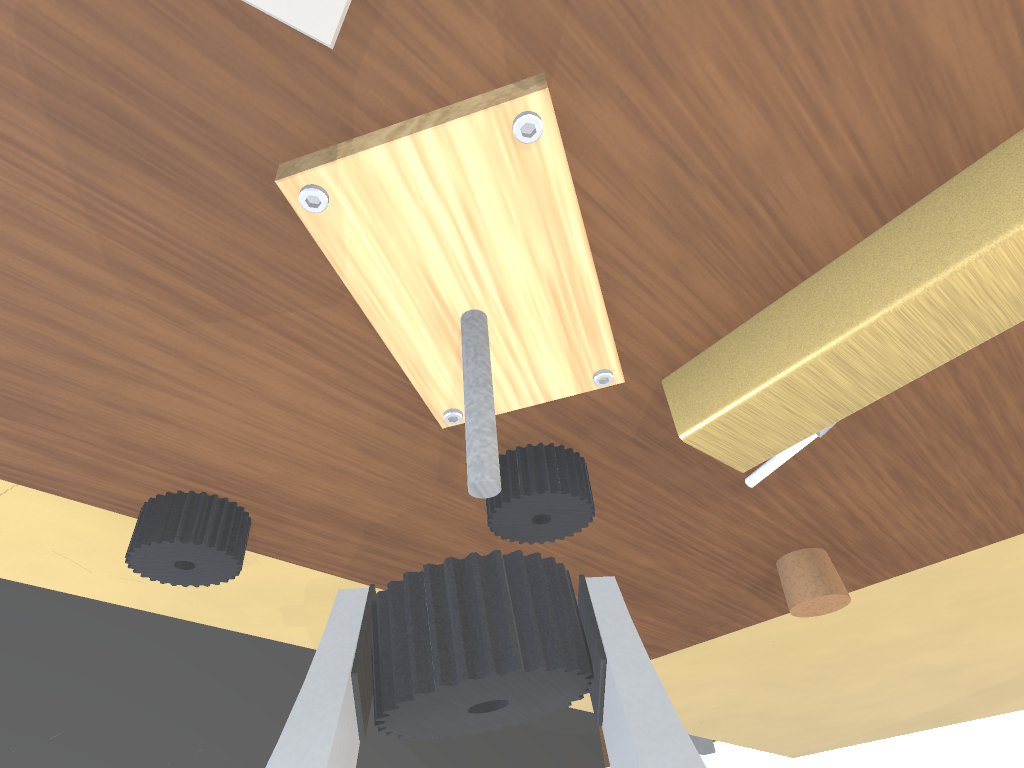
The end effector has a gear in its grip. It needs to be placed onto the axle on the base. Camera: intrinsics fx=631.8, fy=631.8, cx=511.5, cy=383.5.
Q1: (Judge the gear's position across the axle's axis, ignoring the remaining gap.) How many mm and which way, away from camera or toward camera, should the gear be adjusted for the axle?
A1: 4.7 mm toward the camera.
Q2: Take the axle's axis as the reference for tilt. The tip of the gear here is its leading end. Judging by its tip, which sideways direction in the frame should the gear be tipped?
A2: Right
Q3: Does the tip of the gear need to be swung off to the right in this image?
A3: Yes.
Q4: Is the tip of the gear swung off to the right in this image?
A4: No.
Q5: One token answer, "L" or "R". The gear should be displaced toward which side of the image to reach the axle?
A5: R
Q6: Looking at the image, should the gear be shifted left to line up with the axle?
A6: No
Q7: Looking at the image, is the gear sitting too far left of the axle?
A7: Yes
